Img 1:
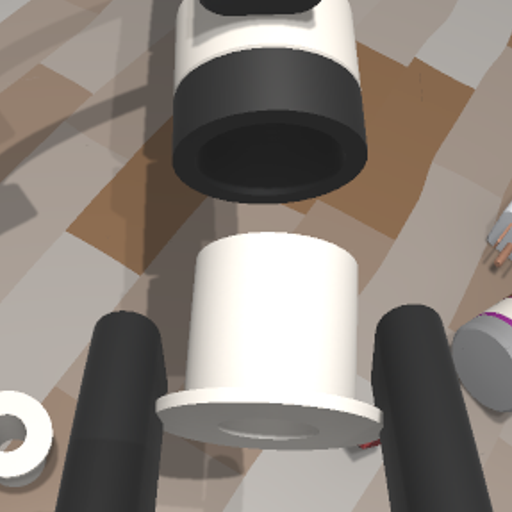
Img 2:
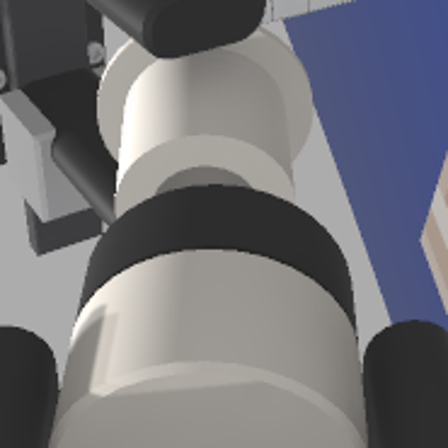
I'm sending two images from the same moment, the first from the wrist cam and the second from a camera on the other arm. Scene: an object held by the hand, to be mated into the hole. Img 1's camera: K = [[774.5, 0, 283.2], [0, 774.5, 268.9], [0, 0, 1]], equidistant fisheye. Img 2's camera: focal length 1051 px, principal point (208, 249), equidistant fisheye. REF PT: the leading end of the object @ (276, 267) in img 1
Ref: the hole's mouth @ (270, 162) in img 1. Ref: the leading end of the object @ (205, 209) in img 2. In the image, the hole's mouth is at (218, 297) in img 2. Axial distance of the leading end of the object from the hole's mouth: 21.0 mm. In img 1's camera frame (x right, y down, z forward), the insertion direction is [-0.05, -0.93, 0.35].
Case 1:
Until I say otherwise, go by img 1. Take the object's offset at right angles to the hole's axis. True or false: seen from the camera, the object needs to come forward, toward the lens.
False
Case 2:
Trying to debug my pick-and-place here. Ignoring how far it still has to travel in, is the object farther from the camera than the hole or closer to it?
Closer
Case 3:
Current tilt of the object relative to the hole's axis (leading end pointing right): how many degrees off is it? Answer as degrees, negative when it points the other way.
5
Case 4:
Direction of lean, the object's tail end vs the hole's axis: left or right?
left
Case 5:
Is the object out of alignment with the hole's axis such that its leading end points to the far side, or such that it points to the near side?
far side
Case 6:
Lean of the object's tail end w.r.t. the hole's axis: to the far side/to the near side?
near side
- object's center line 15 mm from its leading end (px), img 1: (272, 355)
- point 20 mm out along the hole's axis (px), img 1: (274, 268)
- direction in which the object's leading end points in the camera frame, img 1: [0.05, -0.92, 0.39]
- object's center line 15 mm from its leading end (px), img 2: (205, 148)
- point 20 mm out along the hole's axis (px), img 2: (223, 211)
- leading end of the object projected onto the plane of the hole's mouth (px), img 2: (198, 299)
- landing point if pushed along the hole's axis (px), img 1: (271, 155)
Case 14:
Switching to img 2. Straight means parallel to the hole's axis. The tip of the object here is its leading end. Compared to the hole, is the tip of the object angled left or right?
Right.
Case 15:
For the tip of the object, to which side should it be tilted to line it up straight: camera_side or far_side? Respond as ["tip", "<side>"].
["tip", "camera_side"]
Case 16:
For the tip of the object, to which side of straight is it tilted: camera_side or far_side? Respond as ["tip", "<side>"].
["tip", "far_side"]
